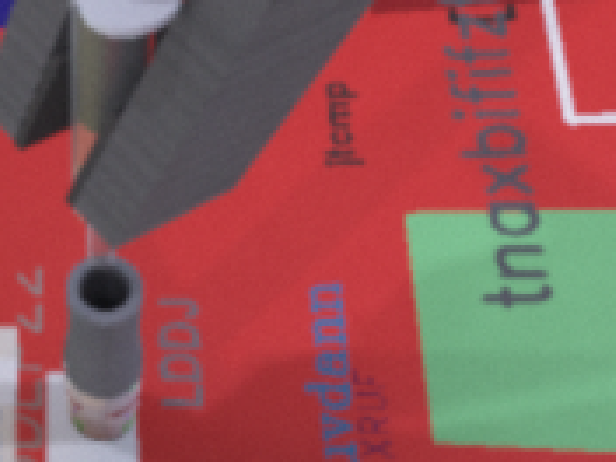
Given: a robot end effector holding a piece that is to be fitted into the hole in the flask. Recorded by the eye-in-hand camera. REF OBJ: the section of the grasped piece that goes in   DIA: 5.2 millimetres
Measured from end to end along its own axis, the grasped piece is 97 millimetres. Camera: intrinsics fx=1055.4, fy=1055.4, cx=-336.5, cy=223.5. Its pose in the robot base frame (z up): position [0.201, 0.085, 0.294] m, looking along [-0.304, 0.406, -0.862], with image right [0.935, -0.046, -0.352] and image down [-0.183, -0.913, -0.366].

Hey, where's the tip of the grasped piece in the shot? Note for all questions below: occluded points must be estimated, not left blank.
[101, 257]

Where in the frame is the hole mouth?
[104, 287]

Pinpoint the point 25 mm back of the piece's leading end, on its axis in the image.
[104, 194]

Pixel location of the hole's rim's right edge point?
[131, 288]

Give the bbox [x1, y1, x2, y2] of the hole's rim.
[78, 264, 131, 311]

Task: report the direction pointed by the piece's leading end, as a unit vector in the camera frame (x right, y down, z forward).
[0.33, 0.42, 0.85]

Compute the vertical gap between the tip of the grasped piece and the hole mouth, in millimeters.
5.3

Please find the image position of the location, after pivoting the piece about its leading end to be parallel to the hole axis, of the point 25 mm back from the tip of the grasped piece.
[102, 202]

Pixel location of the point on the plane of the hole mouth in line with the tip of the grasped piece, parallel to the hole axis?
[101, 267]

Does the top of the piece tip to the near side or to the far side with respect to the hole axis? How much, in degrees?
3° to the far side

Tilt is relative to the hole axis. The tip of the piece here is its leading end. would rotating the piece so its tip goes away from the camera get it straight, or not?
yes

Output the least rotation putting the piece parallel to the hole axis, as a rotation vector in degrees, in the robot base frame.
[3, -1, 0]

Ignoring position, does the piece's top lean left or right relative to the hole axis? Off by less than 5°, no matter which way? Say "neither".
neither

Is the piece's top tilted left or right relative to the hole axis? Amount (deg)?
1° right

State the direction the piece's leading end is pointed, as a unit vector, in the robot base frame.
[-0.02, -0.05, -1.00]

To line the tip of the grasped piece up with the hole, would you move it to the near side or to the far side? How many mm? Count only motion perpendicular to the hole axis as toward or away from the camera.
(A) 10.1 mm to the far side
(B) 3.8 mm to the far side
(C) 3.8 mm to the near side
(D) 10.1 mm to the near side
C

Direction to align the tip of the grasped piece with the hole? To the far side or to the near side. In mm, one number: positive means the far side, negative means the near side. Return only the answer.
-3.8
